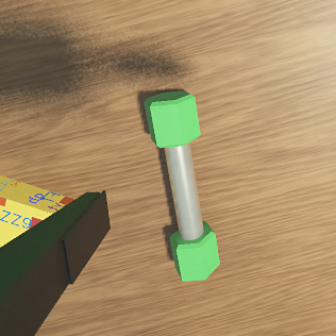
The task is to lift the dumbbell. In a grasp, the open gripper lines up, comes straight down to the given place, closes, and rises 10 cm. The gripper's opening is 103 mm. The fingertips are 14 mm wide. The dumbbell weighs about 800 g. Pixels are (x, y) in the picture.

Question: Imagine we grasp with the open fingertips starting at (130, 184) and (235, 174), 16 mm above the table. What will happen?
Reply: It's held firmly, and lifts cleanly.
